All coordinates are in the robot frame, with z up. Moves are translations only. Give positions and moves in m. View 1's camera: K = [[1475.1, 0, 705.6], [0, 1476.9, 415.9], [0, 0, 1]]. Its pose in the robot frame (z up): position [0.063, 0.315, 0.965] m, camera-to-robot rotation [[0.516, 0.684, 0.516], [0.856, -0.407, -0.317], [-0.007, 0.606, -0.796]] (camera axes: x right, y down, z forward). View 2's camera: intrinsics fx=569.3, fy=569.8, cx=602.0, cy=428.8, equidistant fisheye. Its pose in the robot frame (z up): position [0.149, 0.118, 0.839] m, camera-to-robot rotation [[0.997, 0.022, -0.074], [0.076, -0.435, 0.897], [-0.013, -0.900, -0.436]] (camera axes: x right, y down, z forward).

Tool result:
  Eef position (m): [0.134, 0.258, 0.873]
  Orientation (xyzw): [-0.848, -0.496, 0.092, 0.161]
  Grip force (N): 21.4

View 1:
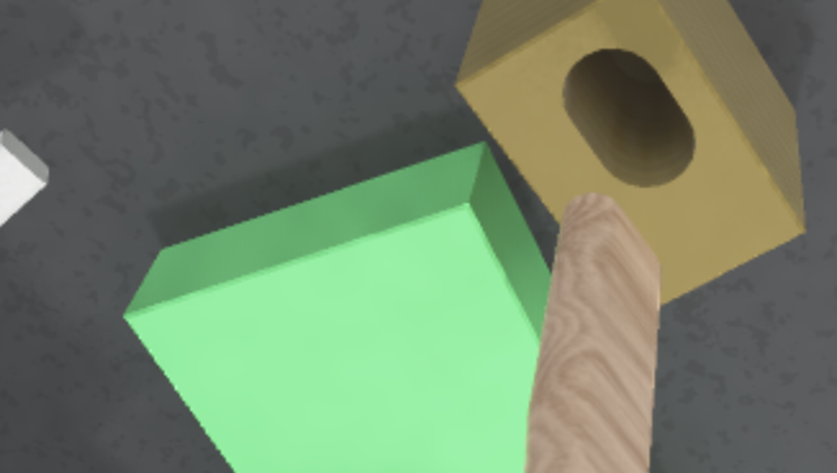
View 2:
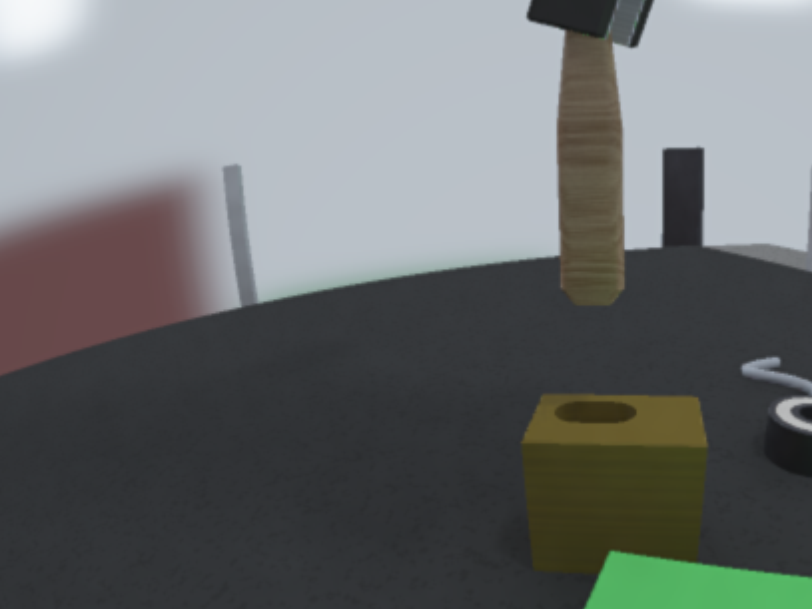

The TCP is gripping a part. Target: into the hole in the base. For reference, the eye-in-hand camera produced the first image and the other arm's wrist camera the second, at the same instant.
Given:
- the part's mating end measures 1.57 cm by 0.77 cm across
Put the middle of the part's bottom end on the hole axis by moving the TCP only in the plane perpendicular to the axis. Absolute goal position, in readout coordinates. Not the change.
[0.134, 0.259, 0.873]
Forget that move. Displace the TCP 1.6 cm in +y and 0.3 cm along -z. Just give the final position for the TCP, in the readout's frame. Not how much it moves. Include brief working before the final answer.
Now at [0.134, 0.258, 0.873]
Move by [0.000, 0.016, -0.003]
x: 0.134 + 0.000 = 0.134
y: 0.258 + 0.016 = 0.274
z: 0.873 - 0.003 = 0.870
So: [0.134, 0.274, 0.870]
